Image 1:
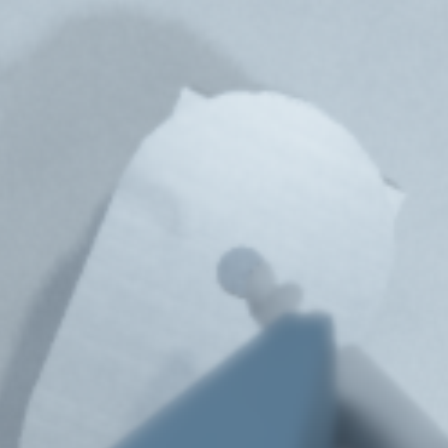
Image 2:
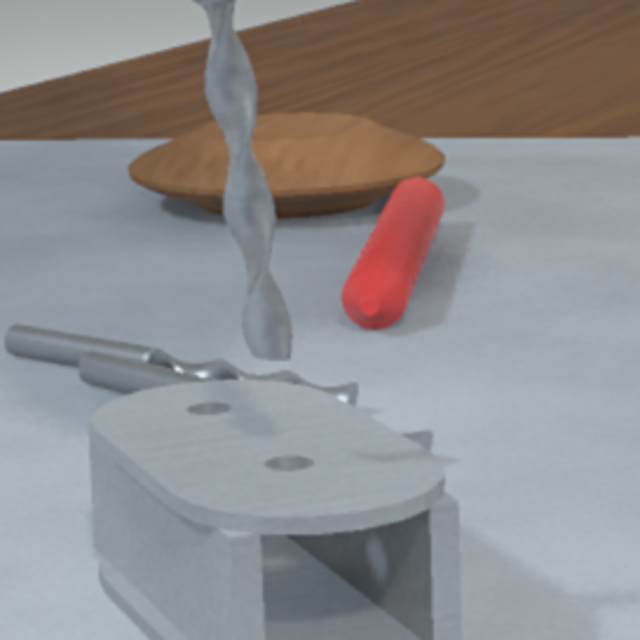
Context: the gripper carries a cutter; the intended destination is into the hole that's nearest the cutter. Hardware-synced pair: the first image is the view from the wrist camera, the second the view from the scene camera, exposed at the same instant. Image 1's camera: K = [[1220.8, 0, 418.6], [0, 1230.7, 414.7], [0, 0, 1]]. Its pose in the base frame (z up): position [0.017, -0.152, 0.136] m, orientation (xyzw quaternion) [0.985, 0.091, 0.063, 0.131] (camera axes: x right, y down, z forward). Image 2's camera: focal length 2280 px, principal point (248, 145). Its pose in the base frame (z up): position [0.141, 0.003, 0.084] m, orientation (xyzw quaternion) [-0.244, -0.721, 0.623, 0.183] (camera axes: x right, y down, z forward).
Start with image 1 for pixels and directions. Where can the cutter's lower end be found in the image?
(265, 288)

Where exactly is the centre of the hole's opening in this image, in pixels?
(242, 272)

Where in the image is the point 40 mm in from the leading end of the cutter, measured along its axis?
(358, 405)

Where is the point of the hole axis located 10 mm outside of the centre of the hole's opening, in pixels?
(238, 290)

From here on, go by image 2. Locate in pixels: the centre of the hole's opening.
(289, 463)

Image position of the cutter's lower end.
(271, 356)

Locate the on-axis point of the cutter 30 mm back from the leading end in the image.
(225, 54)

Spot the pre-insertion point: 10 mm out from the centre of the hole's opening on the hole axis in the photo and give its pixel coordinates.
(285, 363)

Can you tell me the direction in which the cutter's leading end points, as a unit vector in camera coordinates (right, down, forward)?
[0.14, 0.95, 0.26]

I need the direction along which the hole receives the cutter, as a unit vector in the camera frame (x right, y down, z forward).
[0.04, 0.99, 0.16]

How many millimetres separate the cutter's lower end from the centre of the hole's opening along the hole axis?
11 mm

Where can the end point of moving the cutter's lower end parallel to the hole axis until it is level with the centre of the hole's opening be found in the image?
(275, 470)

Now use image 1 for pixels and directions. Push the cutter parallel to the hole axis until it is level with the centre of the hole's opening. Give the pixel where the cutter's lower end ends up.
(267, 268)

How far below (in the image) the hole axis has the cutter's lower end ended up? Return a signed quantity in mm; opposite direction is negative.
0

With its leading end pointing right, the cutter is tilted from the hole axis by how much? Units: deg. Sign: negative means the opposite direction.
-8.7

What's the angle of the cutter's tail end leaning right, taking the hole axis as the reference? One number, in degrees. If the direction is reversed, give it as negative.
+8.7

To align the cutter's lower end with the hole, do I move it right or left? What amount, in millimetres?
left, 2 mm

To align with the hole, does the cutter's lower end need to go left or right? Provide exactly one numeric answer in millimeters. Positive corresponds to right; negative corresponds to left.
-2
